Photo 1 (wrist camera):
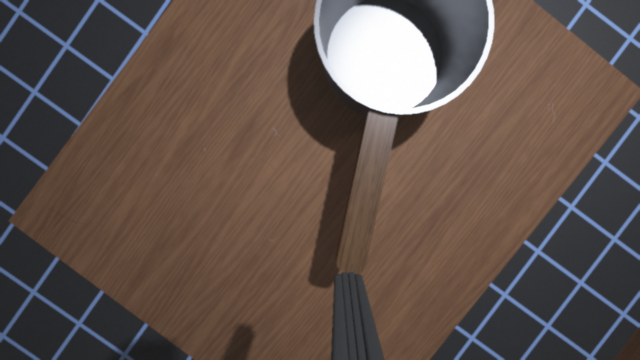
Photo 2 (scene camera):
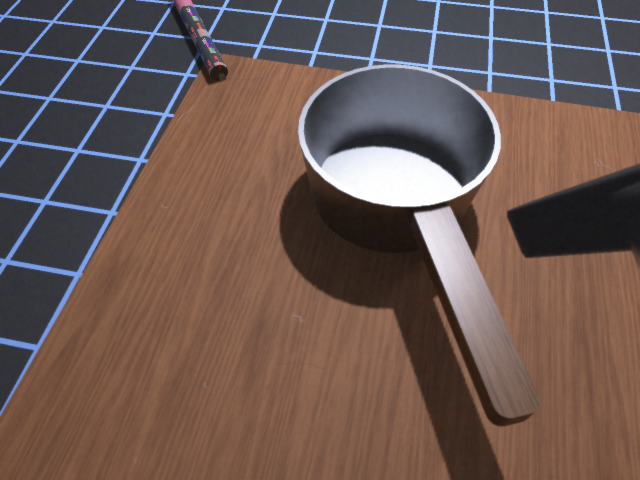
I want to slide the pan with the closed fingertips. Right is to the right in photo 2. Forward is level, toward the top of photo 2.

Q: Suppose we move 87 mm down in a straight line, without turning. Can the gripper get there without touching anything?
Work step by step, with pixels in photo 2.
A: Path of the gripper's tip: (525, 230) to (464, 343)
Height above the table: 162 mm to 75 mm
Nothing is in the way.
Answer: Yes
